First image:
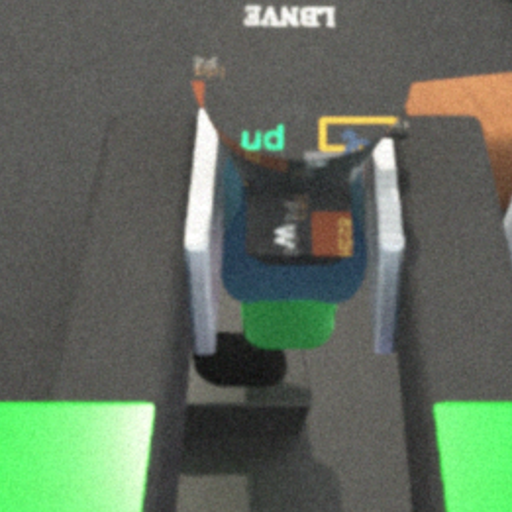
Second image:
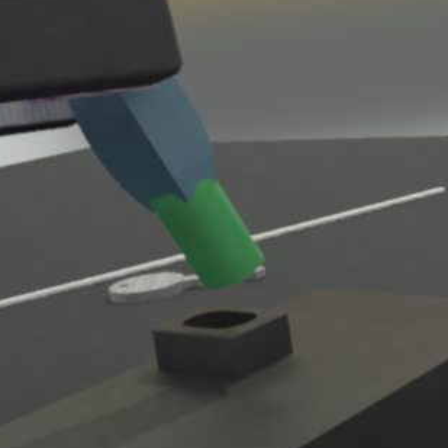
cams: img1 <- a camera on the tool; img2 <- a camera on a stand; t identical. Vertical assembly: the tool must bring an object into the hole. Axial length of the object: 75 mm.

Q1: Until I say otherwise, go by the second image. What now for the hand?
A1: Tilt the object's top 23.4° to the right and 3.4° further from the camera, pivoting on its tip. Turn it 7.0° anticlockwise, as seen from its top. Move the object 4 mm to the left and 4 mm further from the camera. Then slide it straight in.

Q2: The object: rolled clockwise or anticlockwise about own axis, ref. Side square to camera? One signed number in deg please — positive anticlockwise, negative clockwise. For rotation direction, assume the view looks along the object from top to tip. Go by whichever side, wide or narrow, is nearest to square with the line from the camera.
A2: 32.4

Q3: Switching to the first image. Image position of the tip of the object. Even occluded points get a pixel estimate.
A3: [287, 320]

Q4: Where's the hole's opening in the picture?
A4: [240, 359]

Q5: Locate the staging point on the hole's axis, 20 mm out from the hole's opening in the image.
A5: [265, 277]

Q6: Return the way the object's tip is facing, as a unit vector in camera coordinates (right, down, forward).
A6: [-0.03, 0.50, 0.87]

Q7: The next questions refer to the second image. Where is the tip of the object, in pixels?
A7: [235, 274]

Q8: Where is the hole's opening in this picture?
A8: [219, 319]

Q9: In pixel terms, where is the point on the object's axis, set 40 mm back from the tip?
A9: [126, 103]

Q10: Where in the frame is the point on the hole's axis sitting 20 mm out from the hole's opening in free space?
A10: [205, 223]

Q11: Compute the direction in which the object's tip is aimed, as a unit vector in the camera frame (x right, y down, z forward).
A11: [0.49, 0.84, 0.24]

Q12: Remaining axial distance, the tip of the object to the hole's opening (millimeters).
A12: 10 mm

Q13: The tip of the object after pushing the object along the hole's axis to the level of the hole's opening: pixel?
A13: [242, 321]

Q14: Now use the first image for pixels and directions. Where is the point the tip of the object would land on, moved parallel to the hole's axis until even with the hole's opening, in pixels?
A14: [275, 358]
